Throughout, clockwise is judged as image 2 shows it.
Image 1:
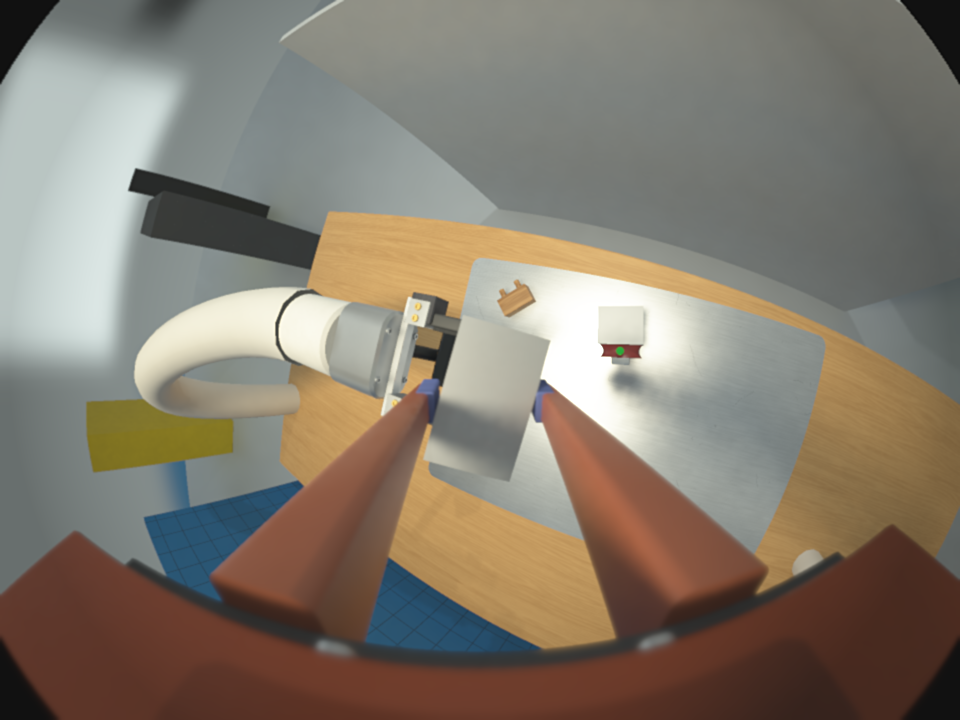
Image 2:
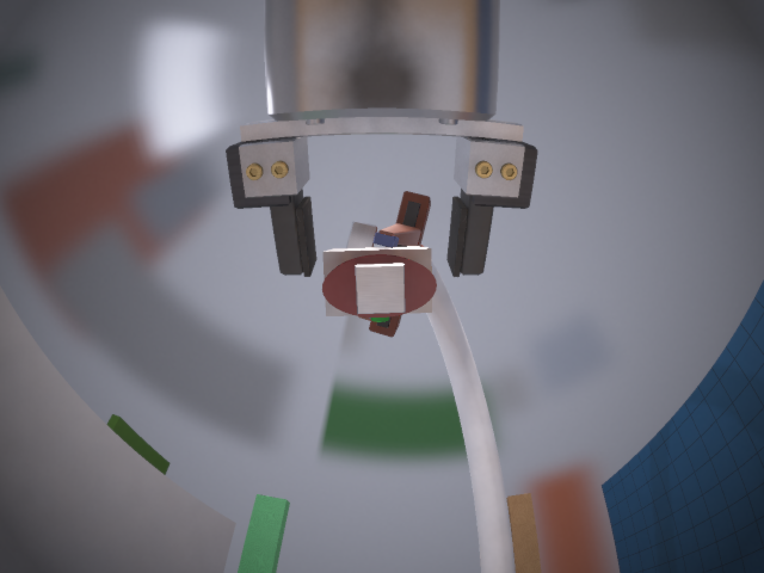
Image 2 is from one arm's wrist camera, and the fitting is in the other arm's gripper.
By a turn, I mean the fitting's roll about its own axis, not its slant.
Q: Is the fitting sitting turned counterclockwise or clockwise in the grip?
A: Counterclockwise

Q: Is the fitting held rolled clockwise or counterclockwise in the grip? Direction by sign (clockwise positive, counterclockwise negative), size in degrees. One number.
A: -16
